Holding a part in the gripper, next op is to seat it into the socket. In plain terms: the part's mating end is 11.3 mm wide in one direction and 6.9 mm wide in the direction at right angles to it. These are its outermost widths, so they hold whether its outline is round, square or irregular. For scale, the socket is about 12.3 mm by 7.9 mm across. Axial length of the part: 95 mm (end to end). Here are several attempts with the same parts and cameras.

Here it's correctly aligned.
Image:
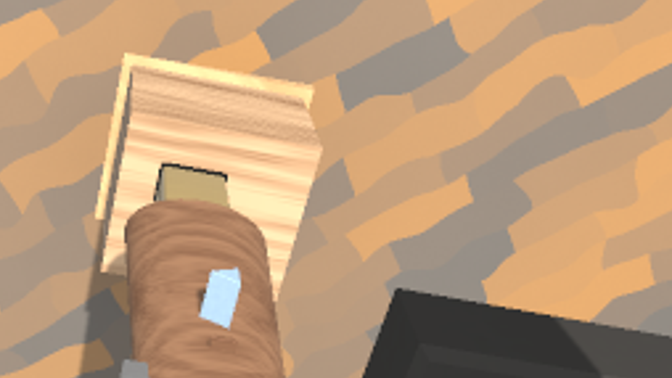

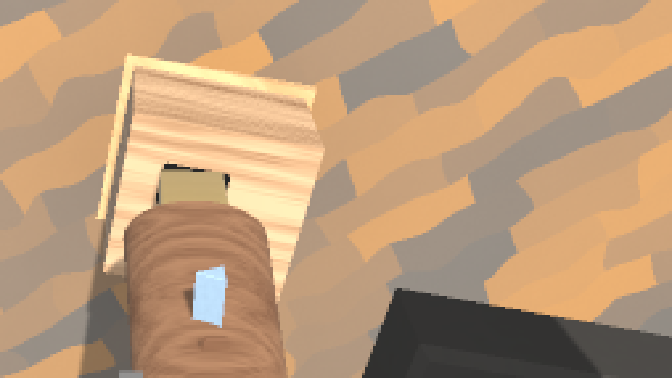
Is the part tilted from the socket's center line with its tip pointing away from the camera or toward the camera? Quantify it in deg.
0 deg
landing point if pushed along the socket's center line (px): [190, 188]

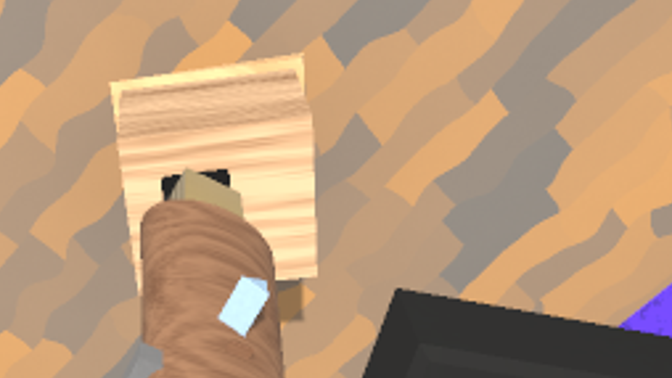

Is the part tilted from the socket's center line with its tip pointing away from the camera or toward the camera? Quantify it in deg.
away, 1 deg
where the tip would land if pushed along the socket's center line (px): [204, 193]

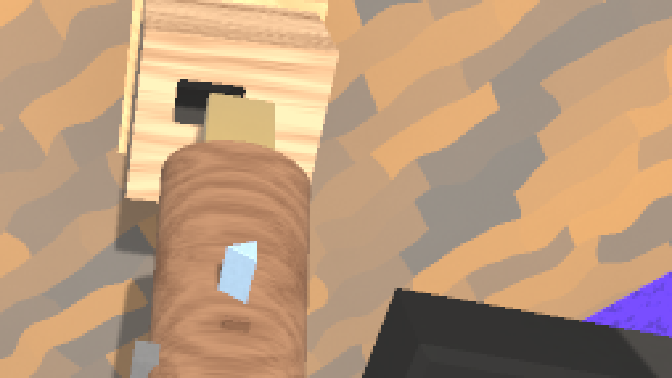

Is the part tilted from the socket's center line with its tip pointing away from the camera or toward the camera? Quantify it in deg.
toward, 8 deg
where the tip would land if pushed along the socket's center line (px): [234, 95]
